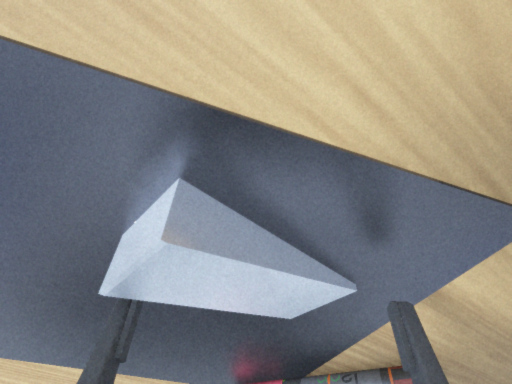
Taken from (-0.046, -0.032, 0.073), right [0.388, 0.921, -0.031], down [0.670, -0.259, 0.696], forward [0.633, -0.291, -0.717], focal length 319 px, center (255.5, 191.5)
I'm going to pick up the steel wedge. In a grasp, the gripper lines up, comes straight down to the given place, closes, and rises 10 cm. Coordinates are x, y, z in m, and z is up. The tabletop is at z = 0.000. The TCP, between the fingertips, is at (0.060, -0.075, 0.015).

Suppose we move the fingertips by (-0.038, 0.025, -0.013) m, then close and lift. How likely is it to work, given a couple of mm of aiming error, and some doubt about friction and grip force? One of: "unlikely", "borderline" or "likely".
unlikely

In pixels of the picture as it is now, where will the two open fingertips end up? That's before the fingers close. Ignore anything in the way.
(143, 190) and (444, 194)
